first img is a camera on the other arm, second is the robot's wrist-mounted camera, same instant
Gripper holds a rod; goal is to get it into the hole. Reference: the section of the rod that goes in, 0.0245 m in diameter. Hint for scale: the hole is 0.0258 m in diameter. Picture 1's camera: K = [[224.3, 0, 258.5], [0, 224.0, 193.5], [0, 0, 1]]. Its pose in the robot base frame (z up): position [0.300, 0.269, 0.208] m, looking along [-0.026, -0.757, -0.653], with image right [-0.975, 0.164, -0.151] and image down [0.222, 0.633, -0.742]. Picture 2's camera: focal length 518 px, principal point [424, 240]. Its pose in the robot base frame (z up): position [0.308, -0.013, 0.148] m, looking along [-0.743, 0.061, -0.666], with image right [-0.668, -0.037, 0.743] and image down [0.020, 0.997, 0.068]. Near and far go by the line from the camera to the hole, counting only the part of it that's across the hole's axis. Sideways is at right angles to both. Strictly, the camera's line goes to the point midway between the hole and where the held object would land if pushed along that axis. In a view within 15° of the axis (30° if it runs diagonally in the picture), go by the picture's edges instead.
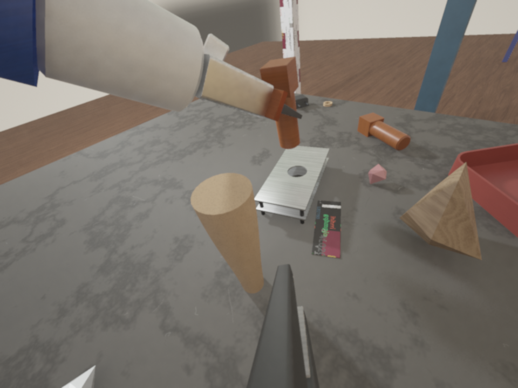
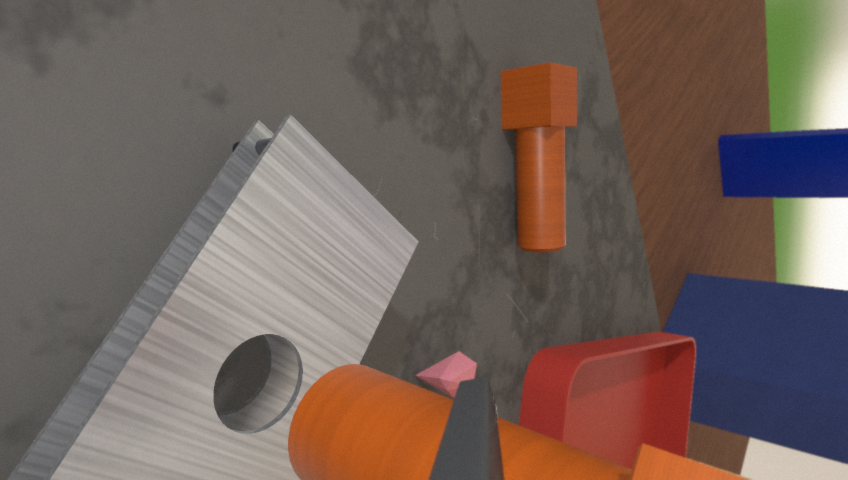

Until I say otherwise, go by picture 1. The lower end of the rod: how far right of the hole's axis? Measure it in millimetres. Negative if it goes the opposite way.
-6.8
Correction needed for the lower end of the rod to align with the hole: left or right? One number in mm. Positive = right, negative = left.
6.8
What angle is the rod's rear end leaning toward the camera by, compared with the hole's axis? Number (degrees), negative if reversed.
1
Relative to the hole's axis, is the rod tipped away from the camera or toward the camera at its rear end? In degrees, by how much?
1° toward
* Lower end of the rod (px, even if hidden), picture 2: [337, 422]
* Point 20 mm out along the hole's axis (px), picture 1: [296, 158]
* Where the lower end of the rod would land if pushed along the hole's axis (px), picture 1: [291, 170]
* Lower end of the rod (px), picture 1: [290, 144]
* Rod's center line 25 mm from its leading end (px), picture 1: [287, 125]
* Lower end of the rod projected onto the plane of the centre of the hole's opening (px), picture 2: [239, 375]
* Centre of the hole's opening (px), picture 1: [297, 171]
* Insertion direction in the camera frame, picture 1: [0.15, 0.74, 0.65]
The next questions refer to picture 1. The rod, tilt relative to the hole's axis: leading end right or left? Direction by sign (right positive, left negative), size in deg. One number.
4
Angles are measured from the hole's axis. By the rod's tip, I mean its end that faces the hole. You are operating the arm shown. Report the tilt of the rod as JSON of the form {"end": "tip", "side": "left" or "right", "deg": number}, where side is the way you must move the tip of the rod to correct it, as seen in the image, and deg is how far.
{"end": "tip", "side": "left", "deg": 4}
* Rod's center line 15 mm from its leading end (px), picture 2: [385, 448]
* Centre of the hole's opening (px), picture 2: [261, 383]
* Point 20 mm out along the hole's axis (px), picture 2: [306, 404]
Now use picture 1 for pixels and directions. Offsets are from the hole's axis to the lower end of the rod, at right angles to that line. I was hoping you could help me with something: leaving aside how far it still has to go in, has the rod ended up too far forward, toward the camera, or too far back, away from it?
back
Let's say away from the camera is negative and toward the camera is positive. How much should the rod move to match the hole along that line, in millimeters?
+1.9 mm
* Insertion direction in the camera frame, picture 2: [-0.74, -0.07, 0.67]
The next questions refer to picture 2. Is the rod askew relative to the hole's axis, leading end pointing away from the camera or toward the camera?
Away
